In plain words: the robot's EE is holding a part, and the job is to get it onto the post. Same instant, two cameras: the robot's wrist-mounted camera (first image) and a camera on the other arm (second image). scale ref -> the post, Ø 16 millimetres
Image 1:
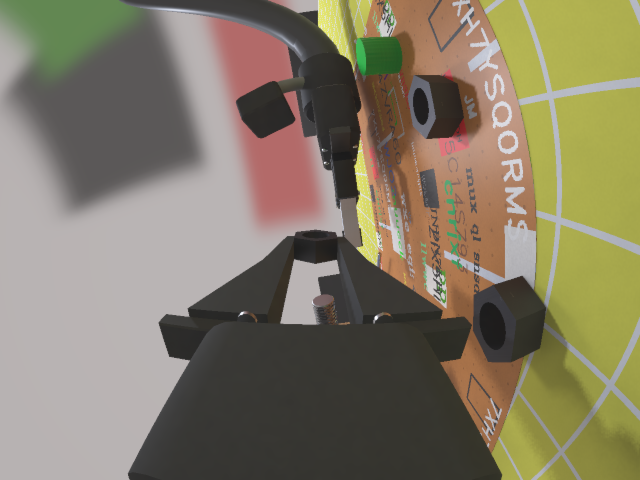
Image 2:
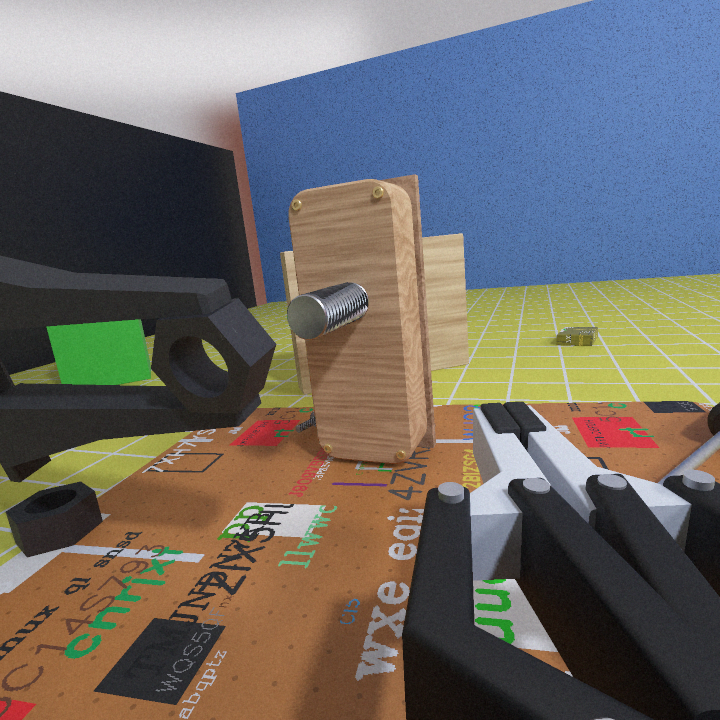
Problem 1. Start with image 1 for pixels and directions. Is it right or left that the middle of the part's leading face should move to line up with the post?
Left

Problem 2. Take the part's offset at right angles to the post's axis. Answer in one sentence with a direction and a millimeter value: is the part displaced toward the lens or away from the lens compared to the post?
It is displaced 4 mm toward the lens.

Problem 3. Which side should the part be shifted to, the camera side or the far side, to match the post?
The far side, 4 mm.

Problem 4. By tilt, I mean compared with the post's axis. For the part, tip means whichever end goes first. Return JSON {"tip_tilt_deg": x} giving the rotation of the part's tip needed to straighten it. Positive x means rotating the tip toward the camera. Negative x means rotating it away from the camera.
{"tip_tilt_deg": -2.8}

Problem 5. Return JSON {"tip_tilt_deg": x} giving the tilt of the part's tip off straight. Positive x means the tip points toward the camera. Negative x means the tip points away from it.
{"tip_tilt_deg": 2.8}

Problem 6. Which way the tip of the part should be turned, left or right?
It should be turned to the right.
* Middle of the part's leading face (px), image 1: (315,256)
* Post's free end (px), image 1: (322,299)
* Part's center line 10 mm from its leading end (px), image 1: (315,240)
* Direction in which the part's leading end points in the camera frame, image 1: [-0.01, 0.97, 0.26]
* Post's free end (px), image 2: (306,317)
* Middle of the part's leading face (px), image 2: (228,345)
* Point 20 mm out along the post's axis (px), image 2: (272,329)
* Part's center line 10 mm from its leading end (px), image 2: (206,361)
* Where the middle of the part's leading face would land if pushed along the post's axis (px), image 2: (295,321)
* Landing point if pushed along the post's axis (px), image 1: (324,303)

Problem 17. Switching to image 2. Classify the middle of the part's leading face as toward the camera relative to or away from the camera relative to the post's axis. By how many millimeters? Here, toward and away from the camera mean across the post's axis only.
5 mm away

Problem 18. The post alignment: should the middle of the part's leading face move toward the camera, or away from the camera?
Toward

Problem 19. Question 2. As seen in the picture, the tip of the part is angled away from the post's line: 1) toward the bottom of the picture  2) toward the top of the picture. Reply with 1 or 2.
2
